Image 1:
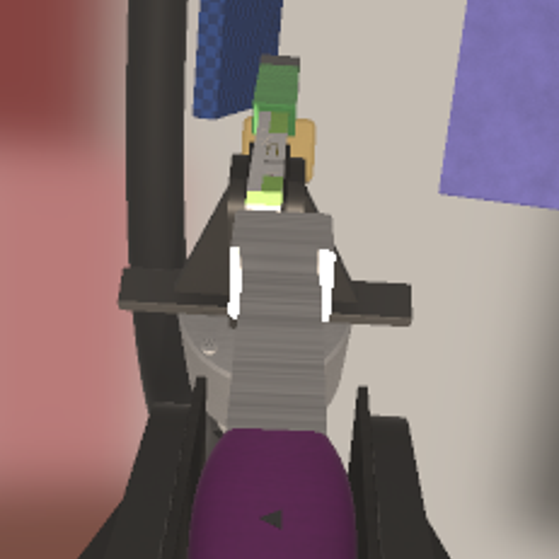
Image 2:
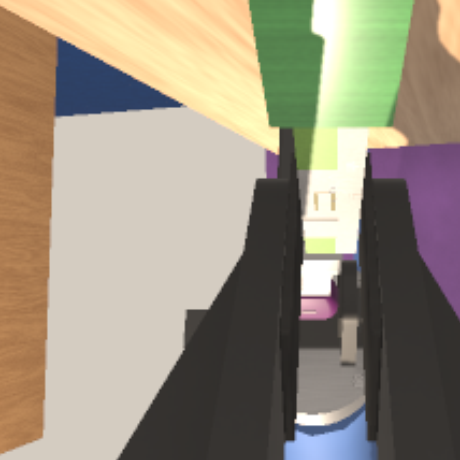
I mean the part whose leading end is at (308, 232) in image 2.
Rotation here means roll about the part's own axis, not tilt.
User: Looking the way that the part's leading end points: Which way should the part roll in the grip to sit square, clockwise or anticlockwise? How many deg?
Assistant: 0.0°

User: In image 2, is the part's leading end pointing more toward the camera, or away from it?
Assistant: Toward
